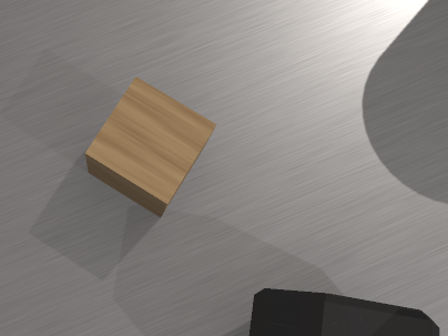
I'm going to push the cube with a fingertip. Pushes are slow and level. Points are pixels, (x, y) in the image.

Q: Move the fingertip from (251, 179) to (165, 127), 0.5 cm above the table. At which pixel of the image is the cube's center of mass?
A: (148, 150)

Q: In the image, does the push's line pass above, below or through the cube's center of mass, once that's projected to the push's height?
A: Above it

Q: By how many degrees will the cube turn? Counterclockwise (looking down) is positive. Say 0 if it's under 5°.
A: 46
